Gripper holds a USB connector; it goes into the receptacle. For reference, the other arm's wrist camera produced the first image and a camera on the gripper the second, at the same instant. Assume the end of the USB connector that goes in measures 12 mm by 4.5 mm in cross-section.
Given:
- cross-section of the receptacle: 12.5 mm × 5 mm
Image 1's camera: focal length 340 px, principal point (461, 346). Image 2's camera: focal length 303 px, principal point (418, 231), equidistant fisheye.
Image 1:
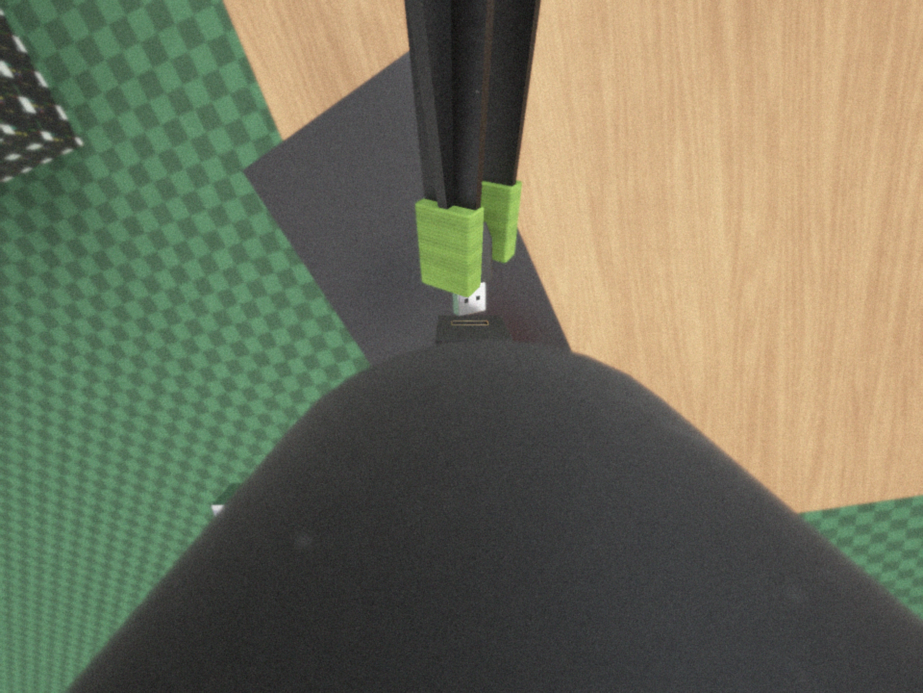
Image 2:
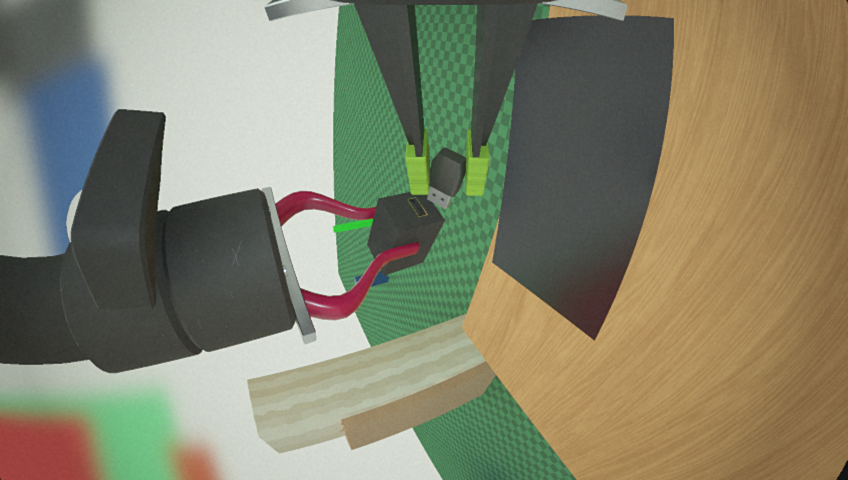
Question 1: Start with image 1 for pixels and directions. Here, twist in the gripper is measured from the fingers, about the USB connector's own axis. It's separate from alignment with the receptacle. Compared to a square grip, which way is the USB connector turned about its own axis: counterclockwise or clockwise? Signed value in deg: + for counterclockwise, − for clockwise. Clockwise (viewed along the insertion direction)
-26
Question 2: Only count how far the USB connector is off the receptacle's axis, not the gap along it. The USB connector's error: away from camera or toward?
Away from the camera.
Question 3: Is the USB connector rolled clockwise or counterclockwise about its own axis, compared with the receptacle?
Counterclockwise
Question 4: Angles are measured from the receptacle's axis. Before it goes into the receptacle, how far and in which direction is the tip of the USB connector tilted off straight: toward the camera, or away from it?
6° away from the camera
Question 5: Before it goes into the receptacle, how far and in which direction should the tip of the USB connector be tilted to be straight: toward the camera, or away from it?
6° toward the camera
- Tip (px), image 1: (469, 311)
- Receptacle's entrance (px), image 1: (469, 323)
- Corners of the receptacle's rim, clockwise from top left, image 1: (452, 321), (486, 320), (488, 324), (452, 325)
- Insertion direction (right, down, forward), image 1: [0.00, 0.94, 0.35]
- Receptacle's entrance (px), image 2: (417, 206)
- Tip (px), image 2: (437, 202)
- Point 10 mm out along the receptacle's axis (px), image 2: (422, 193)
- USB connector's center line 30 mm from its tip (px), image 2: (451, 160)
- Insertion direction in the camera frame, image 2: [-0.27, 0.61, 0.74]
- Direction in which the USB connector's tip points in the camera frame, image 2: [-0.17, 0.61, 0.77]
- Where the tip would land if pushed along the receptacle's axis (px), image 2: (437, 202)
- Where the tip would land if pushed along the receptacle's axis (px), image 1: (469, 313)
